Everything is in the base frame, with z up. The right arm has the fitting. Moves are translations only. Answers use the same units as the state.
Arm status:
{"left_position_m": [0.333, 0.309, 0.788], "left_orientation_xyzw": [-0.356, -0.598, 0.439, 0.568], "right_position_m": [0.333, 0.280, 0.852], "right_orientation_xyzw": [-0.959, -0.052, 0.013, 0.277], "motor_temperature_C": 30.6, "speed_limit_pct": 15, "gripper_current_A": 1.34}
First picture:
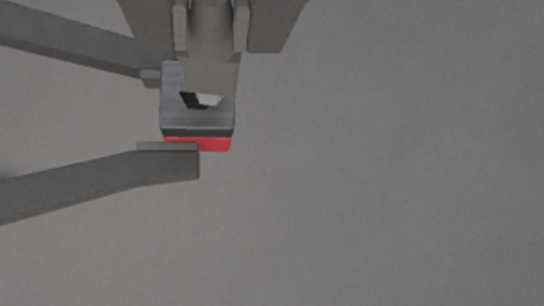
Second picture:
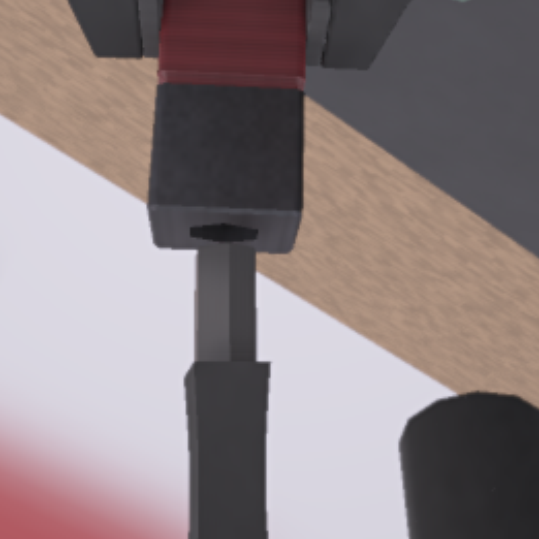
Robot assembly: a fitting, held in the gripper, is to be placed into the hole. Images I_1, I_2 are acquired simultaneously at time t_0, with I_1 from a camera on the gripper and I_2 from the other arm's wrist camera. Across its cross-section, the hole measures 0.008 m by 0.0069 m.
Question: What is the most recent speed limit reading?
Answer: 15%
